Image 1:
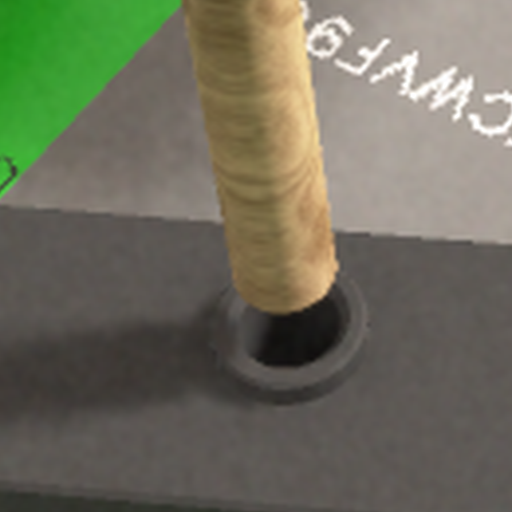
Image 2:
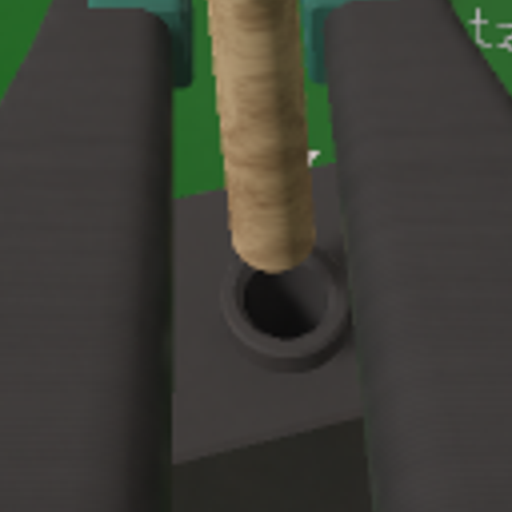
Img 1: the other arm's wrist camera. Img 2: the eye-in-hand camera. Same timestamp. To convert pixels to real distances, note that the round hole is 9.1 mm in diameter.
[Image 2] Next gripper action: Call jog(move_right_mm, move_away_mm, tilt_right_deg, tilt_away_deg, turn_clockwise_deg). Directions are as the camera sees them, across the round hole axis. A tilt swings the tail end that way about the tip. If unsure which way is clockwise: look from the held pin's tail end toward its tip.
jog(0.8, -0.4, 1, 0, 0)
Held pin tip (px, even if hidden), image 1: [285, 276]
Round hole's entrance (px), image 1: [288, 319]
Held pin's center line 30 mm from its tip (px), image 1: [249, 49]
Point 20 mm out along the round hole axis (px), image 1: [262, 180]
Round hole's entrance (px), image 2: [285, 292]
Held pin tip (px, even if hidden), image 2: [273, 239]
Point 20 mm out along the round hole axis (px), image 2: [275, 156]
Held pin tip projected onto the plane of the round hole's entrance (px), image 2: [277, 289]
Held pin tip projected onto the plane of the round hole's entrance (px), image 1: [294, 325]
